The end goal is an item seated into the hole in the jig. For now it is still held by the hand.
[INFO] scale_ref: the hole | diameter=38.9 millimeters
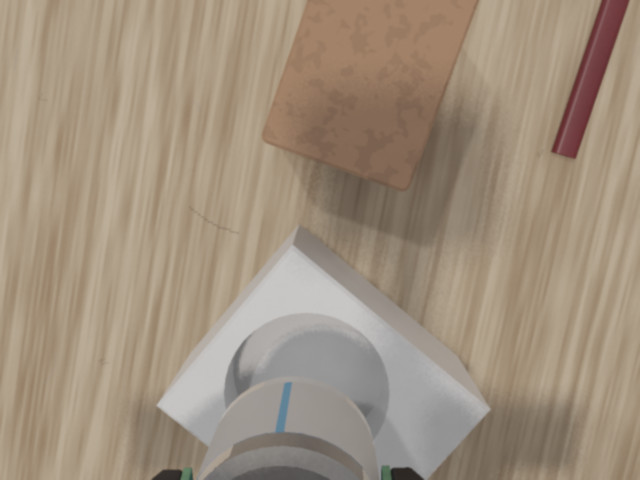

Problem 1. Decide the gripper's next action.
It's lined up and straight, so push it straight in.
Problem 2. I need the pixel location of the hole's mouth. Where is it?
(306, 393)
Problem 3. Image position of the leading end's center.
(293, 450)
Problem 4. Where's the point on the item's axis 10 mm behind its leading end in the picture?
(291, 473)
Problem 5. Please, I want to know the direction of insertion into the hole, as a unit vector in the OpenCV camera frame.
[0.01, -0.13, 0.99]
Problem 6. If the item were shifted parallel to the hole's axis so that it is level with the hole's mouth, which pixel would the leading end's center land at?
(300, 391)
